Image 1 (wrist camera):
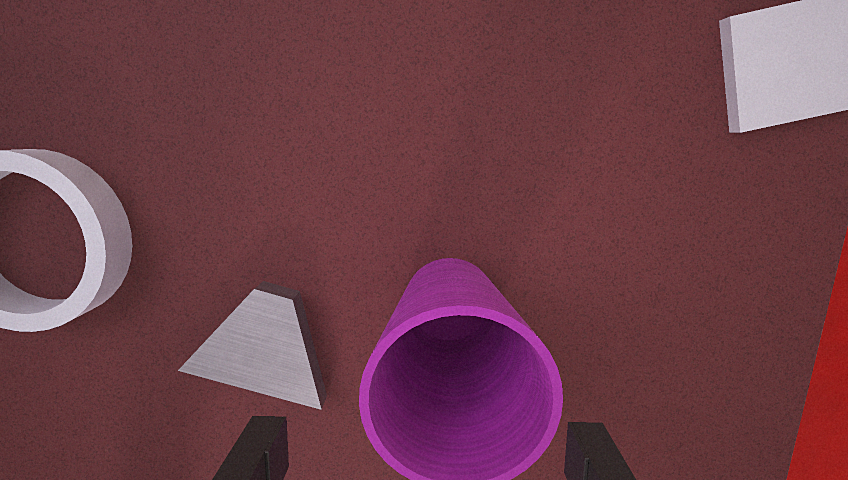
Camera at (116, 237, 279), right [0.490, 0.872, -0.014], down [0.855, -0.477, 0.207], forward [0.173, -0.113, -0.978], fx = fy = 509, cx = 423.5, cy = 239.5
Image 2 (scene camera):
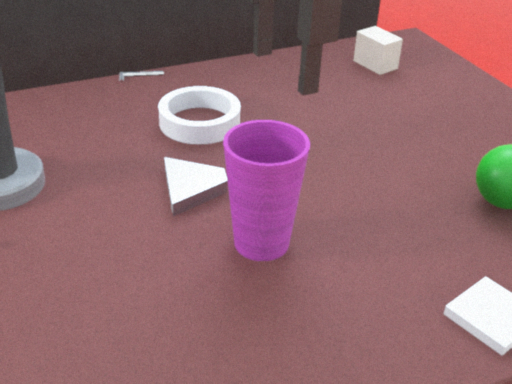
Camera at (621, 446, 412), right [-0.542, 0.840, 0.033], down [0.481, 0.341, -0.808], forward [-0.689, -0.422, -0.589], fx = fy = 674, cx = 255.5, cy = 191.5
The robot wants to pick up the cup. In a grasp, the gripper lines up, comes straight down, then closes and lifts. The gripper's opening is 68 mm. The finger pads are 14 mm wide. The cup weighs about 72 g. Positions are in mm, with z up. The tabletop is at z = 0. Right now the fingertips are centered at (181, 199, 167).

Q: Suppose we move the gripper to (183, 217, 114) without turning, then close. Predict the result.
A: The fingers miss it, and close on air.

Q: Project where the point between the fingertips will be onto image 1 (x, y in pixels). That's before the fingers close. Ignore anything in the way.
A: (475, 335)

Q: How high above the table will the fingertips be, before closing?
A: 114 mm

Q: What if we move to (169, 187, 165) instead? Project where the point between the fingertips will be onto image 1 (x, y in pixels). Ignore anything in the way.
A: (360, 424)

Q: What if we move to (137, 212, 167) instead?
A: (381, 267)

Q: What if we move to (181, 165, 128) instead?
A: (335, 417)
